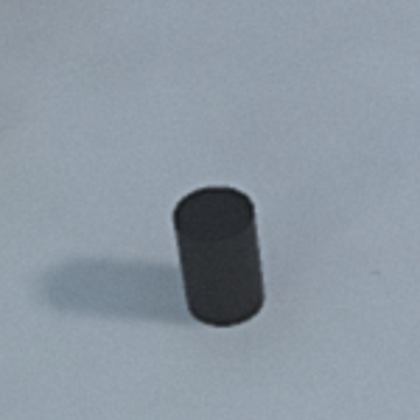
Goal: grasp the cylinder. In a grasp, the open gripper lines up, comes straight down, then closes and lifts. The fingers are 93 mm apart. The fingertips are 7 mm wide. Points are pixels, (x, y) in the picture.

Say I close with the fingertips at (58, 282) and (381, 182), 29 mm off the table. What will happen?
It's held firmly, and lifts cleanly.
